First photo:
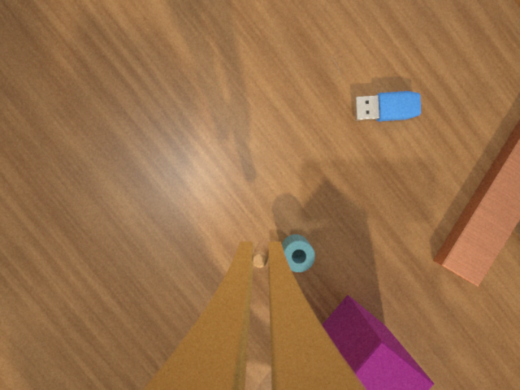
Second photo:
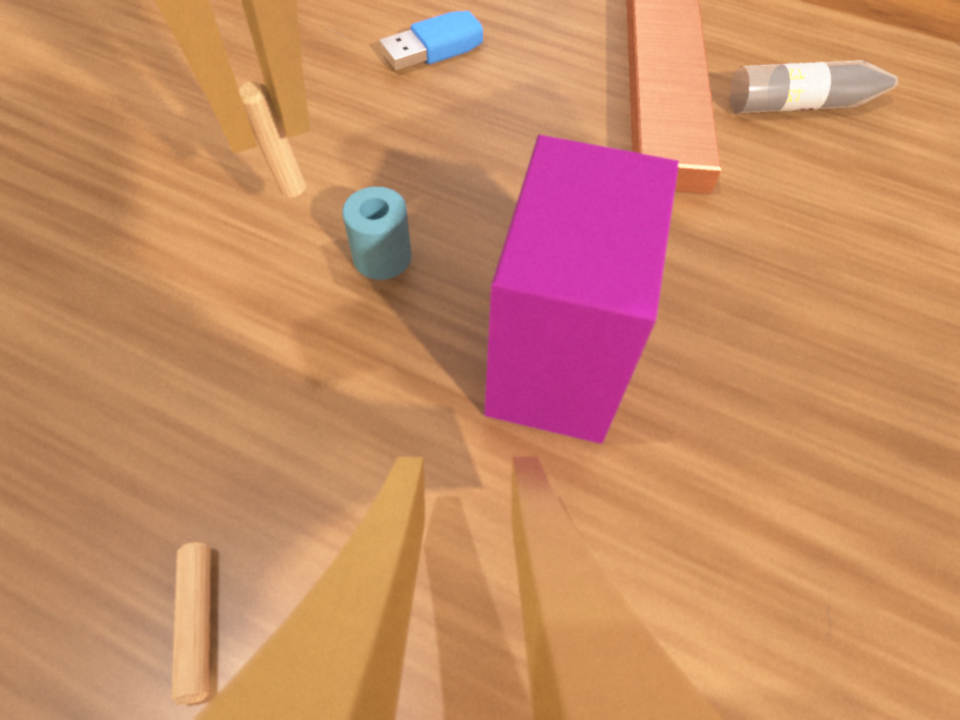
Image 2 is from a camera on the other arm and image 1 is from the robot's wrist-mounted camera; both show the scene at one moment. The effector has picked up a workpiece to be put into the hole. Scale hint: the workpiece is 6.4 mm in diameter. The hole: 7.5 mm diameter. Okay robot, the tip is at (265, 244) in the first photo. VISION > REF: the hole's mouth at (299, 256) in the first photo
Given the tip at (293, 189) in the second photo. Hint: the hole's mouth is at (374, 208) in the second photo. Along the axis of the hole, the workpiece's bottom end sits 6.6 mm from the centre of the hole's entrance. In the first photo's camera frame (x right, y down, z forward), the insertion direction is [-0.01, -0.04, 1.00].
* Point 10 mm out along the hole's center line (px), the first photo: (301, 261)
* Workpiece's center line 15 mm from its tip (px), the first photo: (262, 251)
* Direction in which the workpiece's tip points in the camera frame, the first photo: [0.08, -0.06, 1.00]
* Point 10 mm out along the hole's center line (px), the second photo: (369, 179)
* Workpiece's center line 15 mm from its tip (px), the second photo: (273, 143)
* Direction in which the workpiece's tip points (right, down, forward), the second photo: [0.05, 0.47, 0.88]
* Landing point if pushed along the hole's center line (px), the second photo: (299, 208)
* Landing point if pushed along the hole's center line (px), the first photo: (265, 241)

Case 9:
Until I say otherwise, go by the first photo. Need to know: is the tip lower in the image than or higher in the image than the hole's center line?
Higher

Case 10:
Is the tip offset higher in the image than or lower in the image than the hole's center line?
Higher

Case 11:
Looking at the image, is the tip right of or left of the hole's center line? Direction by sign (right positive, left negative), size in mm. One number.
-17.1

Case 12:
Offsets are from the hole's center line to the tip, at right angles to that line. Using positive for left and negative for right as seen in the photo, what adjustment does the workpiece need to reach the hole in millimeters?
-17.1 mm

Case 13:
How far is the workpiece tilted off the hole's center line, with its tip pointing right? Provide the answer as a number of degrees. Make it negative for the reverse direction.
4.8
